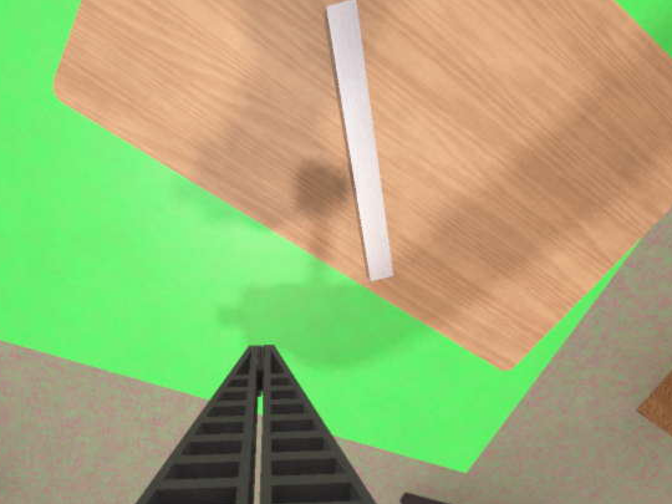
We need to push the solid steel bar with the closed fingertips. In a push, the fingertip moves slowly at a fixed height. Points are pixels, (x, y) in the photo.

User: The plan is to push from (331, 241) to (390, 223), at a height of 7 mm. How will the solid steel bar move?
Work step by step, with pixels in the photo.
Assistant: In the photo, it goes mostly right.
The center of mass is at (361, 158).
The push's line passes below the center of mass.
Pushing right, below the center of mass, turns it counterclockwise.
Answer: It slides, and turns counterclockwise by about 20° (seen from above).
